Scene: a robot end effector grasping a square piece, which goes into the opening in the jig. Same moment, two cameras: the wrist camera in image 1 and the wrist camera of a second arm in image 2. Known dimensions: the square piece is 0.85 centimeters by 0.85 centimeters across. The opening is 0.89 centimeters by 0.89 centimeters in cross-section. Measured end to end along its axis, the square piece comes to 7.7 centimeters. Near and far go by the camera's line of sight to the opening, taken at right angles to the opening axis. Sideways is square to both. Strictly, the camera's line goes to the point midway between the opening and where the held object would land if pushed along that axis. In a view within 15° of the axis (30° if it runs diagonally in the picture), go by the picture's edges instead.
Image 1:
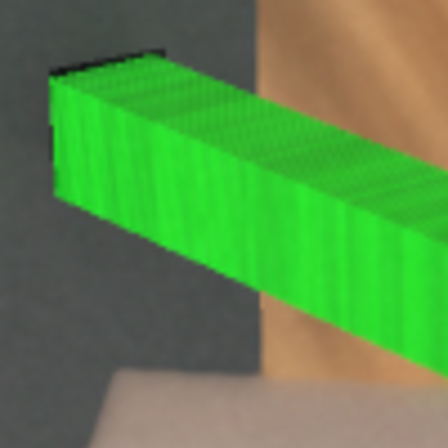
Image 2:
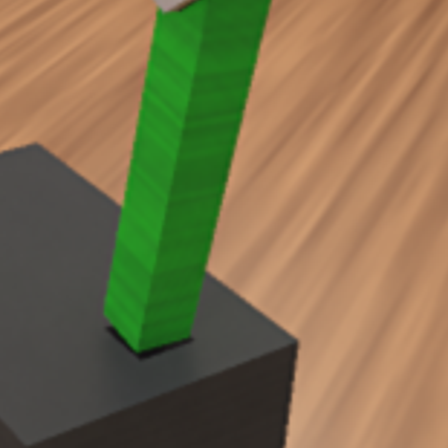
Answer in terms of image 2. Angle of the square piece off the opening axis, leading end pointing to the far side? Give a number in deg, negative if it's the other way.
4.3
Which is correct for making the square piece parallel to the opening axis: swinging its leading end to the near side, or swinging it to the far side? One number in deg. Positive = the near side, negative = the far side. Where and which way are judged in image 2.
4.3
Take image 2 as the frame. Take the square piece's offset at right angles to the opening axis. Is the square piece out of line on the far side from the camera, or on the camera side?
On the far side from the camera, 0.7 mm.
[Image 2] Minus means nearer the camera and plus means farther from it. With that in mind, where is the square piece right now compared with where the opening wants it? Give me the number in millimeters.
+0.7 mm
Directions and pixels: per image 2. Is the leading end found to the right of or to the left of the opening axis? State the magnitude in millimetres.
Left, 0.5 mm
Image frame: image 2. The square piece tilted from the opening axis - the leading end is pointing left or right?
Left
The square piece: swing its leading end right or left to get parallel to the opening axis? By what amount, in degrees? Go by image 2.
Right, 7.9°
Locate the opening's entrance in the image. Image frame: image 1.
(109, 117)
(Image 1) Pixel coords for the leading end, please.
(105, 125)
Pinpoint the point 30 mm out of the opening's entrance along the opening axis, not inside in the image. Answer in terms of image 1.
(315, 273)
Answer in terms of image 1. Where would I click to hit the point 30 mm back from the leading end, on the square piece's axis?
(367, 237)
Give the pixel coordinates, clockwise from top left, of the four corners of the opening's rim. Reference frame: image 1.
(49, 70), (164, 47), (167, 164), (53, 188)
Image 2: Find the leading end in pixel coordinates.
(146, 325)
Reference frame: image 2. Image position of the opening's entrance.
(149, 334)
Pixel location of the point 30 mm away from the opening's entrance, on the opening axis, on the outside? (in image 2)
(157, 124)
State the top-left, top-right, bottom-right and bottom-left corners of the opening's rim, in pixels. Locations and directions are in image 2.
(104, 328), (158, 309), (195, 340), (140, 360)
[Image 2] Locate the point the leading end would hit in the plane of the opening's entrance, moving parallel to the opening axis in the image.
(146, 331)
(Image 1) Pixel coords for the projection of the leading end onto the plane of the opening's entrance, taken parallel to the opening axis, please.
(98, 120)
